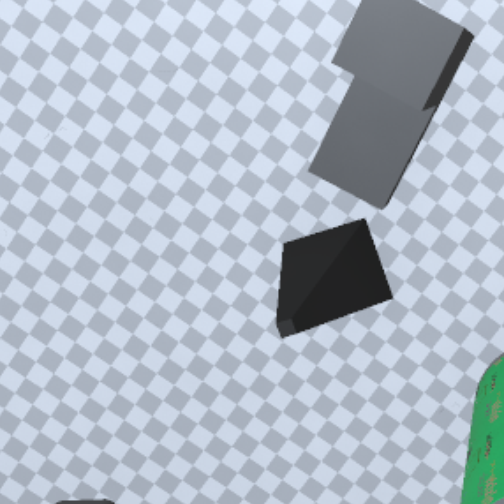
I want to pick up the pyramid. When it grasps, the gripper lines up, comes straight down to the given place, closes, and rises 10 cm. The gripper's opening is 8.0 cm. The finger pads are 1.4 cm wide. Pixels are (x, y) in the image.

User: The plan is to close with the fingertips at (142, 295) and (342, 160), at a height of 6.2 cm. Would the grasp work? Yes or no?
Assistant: No
